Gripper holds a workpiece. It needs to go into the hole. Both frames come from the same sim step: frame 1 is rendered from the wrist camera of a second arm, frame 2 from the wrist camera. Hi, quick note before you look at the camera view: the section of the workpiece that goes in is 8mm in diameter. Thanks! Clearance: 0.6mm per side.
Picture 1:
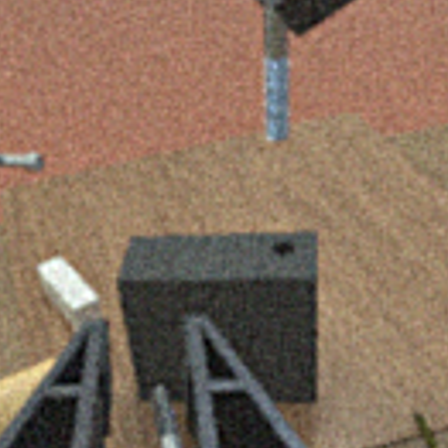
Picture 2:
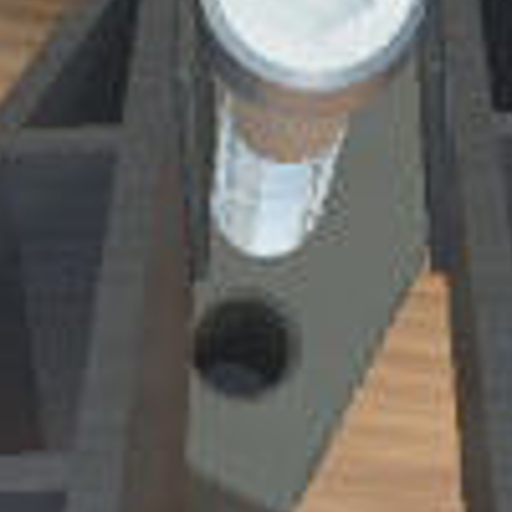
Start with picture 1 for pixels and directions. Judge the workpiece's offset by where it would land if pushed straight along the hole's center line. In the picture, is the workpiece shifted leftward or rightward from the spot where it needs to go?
It's shifted leftward.

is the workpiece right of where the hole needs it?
no
